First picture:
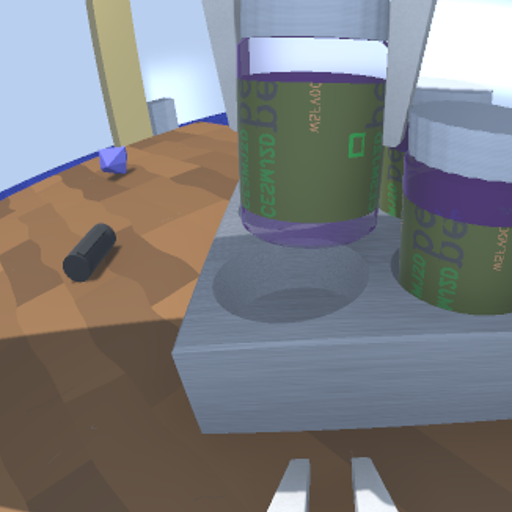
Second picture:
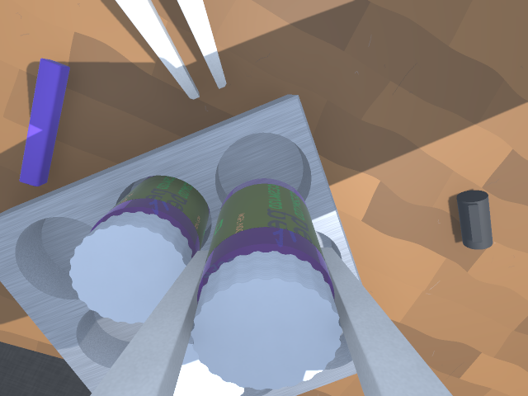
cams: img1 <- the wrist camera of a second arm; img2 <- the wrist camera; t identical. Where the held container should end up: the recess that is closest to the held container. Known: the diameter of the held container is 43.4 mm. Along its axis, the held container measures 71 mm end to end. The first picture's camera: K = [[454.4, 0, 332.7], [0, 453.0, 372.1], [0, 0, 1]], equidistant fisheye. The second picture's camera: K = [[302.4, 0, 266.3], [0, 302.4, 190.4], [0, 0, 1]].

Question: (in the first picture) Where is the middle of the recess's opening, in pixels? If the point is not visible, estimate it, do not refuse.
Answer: x=290, y=274
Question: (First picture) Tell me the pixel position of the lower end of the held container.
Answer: x=309, y=222
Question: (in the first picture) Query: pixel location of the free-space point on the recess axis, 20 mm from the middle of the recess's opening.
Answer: x=283, y=216
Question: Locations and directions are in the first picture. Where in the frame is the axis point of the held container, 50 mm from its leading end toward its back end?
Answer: x=314, y=67
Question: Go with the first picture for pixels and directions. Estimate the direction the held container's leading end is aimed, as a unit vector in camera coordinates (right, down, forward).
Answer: [-0.05, 0.75, 0.66]
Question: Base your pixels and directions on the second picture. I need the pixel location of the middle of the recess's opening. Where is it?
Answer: x=263, y=181
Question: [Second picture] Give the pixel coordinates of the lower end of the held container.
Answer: x=264, y=218
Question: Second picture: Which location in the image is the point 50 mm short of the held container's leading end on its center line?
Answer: x=265, y=286
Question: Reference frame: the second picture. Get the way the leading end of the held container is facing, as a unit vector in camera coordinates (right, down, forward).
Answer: [-0.02, -0.38, 0.92]
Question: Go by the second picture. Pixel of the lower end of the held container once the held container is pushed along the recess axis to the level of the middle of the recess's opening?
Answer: x=262, y=210
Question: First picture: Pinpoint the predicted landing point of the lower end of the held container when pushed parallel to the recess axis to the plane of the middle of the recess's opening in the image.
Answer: x=311, y=250
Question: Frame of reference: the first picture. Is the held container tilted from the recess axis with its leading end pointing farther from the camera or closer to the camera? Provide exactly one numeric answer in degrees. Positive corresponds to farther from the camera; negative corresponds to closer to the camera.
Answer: -2
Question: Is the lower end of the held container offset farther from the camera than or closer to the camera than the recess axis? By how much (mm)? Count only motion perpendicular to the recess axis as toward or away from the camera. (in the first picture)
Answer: Farther, 14.0 mm
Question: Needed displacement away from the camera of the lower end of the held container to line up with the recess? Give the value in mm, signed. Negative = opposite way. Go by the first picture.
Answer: -14.0
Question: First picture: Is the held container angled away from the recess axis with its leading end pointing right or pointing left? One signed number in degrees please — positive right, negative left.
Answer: -5
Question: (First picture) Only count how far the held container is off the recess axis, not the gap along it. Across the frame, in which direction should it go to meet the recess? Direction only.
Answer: left
